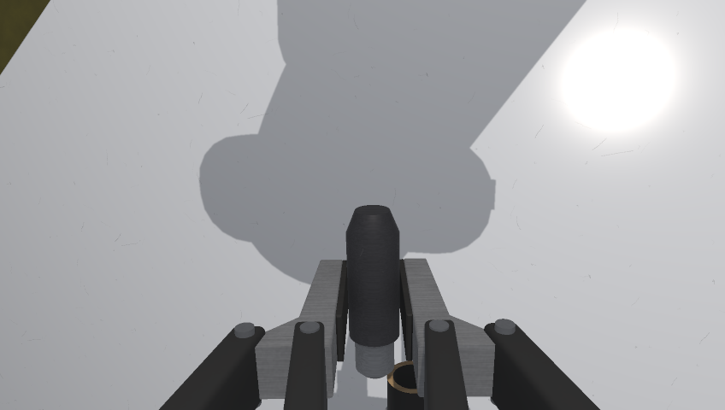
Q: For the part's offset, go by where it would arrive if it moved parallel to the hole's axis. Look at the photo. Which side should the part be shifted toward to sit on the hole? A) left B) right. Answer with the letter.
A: B
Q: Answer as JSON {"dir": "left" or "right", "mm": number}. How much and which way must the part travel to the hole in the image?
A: {"dir": "right", "mm": 13}
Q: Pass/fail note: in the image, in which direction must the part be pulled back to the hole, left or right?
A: Right
